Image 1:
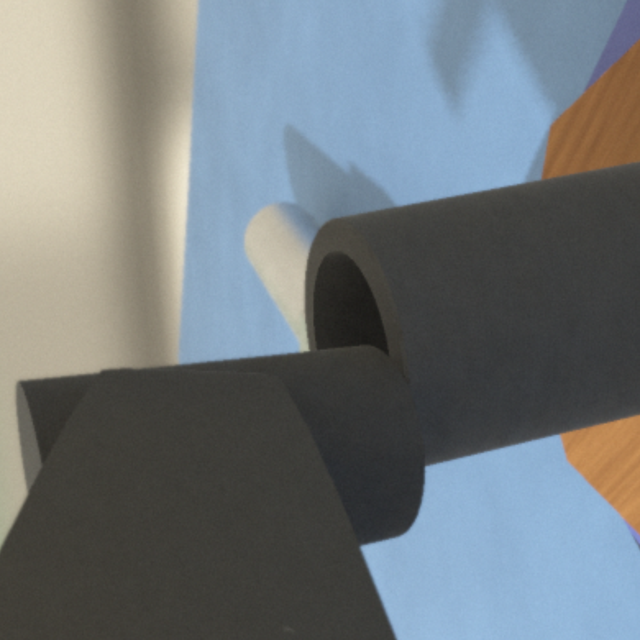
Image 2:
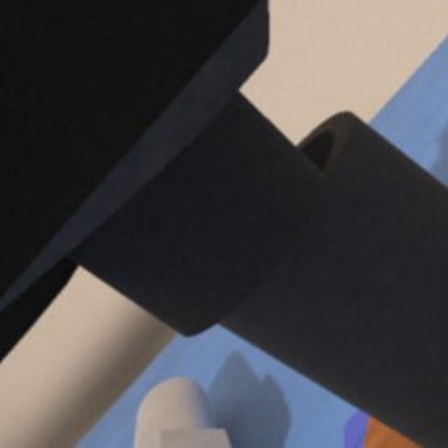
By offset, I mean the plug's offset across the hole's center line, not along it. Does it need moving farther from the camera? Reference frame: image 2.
Yes.
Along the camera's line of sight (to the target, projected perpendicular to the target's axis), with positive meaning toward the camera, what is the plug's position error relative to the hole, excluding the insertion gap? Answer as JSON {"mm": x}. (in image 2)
{"mm": 12.4}
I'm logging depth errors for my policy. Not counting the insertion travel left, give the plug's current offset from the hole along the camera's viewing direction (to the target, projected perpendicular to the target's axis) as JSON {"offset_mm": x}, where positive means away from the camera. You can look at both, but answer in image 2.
{"offset_mm": -12.4}
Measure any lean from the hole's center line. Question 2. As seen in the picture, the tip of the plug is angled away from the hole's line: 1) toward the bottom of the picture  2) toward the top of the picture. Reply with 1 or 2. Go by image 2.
1
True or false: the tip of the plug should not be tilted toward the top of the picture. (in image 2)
False
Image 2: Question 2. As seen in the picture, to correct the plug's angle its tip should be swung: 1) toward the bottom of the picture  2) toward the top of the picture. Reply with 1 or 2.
2
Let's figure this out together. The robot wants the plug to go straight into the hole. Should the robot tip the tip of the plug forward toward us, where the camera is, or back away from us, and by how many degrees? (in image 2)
Forward toward us, 2 degrees.
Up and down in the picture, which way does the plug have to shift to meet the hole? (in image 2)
Up
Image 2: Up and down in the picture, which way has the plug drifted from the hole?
Down
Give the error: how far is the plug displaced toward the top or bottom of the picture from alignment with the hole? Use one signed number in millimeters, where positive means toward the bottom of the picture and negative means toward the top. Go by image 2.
+6.2 mm
